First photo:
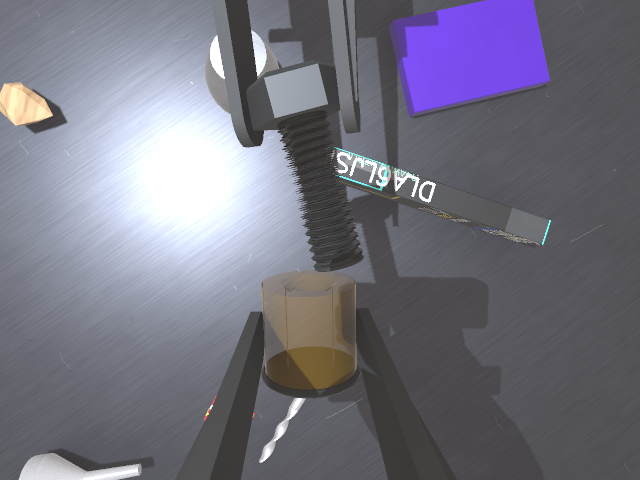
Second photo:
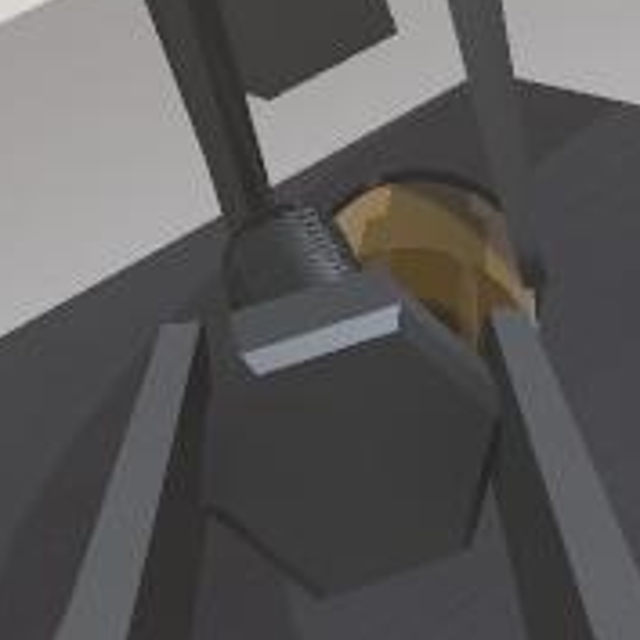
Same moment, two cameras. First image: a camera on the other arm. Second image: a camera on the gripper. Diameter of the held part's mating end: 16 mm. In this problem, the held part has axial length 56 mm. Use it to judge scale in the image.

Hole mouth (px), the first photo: [308, 282]
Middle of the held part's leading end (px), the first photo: [339, 264]
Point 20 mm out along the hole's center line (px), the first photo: [307, 226]
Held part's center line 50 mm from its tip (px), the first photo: [296, 98]
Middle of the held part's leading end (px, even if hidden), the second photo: [286, 261]
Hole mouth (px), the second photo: [410, 369]
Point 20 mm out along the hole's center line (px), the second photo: [402, 434]
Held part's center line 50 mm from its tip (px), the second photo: [349, 432]
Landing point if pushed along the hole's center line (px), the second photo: [297, 233]
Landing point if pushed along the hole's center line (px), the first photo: [340, 300]
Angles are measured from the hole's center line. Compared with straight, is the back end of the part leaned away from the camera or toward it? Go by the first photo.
Away from the camera
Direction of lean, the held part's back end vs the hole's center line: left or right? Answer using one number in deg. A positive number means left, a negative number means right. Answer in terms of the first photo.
+13
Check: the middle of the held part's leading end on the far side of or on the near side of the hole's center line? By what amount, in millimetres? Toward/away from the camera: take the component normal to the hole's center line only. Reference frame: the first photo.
Near side, 21.1 mm
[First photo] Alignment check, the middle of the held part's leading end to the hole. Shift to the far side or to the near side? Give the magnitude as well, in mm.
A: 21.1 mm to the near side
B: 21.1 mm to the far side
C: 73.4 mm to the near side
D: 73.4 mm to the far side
B
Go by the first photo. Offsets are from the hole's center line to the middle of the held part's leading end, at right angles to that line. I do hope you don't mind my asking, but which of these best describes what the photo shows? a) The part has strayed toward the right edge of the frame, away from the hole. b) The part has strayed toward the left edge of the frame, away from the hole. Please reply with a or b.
a
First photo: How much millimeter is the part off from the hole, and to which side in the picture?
10.2 mm to the right
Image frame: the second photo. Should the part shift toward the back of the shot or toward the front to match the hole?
Toward the back
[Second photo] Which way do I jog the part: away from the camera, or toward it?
away
